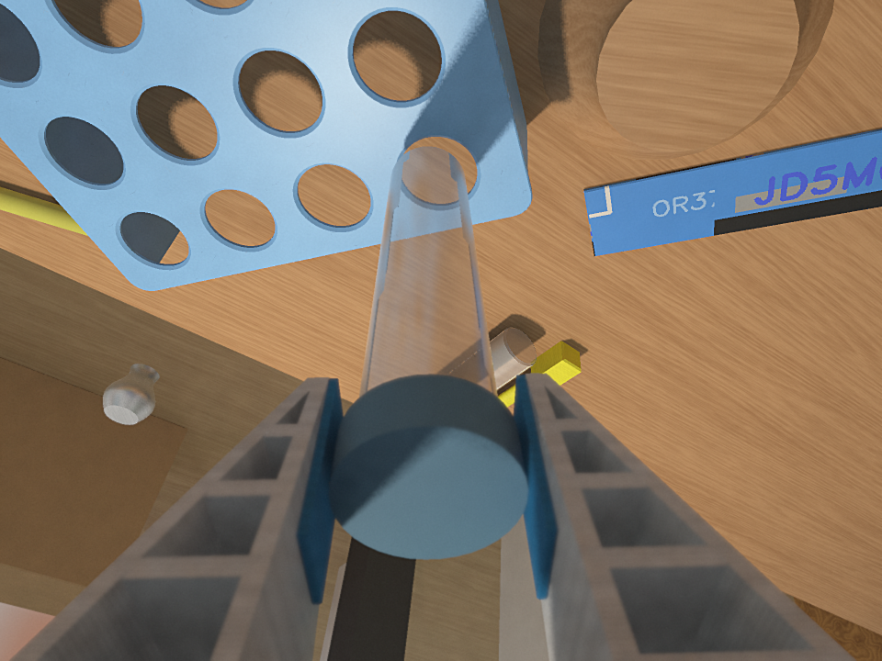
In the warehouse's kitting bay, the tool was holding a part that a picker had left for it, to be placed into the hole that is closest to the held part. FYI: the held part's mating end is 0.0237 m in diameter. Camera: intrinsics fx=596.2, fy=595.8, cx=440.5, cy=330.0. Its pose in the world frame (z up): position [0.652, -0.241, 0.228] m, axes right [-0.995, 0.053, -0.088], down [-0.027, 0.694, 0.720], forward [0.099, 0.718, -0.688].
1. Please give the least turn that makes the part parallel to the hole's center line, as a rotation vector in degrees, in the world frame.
[-11, 7, 0]

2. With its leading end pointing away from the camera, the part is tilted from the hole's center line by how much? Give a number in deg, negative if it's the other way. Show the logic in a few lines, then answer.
Leading end at (427, 182)
50 mm back along its center line: (428, 256)
If it were straight, that would be at (407, 289)
The difference has a component of 32.7 px toward the camera
At about 3.0 px/mm, that's 32.7 / 3.0 = 10.9 mm
Its back end leans asin(10.9 / 50) = 13° that way, so its leading end points away from the camera
Answer: 13

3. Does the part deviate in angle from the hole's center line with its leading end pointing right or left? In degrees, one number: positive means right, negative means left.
-4

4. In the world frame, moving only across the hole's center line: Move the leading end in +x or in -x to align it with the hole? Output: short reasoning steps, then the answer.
Move right ≈ 2.7 mm, along [-0.98, 0.22, 0.00]
Move away from the camera ≈ 2.9 mm, along [0.22, 0.98, 0.00]
x: 2.7 × -0.98 + 2.9 × 0.22 = -2.0 mm
Answer: -x

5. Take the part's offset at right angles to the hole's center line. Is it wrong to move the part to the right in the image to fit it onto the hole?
No

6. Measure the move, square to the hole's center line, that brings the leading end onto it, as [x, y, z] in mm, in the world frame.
[-2.0, 3.4, 0.0]

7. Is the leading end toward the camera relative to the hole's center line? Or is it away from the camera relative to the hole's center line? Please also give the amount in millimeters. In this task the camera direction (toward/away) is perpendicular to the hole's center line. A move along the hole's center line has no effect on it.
toward, 2.9 mm

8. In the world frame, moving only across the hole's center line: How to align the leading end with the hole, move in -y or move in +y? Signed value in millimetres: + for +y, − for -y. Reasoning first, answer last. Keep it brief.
Move right ≈ 2.7 mm, along [-0.98, 0.22, 0.00]
Move away from the camera ≈ 2.9 mm, along [0.22, 0.98, 0.00]
y: 2.7 × 0.22 + 2.9 × 0.98 = 3.4 mm
Answer: 3.4

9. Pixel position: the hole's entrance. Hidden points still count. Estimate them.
(437, 174)

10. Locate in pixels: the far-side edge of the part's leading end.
(423, 213)

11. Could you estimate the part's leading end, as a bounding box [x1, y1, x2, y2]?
[394, 149, 461, 214]

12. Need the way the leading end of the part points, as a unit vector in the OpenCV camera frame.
[-0.02, -0.57, 0.82]

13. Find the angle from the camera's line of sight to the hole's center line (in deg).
32 degrees

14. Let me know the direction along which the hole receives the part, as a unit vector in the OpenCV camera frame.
[0.09, -0.72, 0.69]

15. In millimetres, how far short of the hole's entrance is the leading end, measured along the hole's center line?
10.3 mm

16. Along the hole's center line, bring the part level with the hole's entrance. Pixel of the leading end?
(431, 165)

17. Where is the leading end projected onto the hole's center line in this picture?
(434, 192)
